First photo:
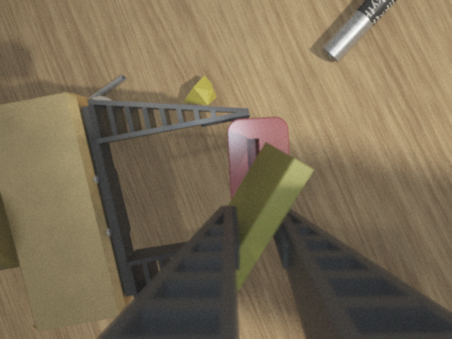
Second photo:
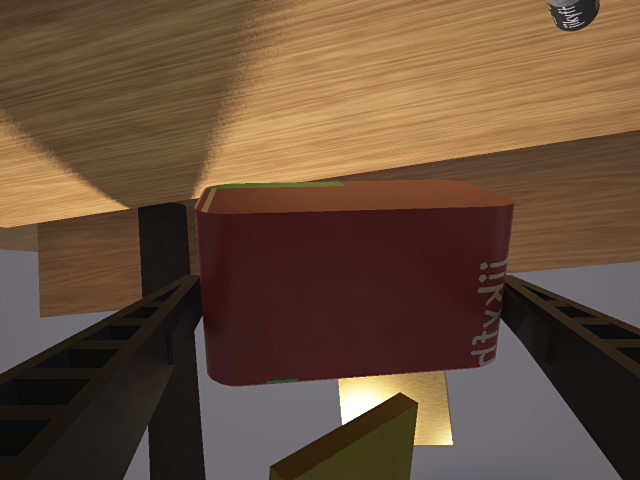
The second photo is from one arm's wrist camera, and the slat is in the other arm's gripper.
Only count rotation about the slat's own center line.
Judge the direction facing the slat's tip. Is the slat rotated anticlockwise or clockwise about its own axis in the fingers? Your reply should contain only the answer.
Anticlockwise
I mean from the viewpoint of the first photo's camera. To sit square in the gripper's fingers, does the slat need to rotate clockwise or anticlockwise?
Anticlockwise
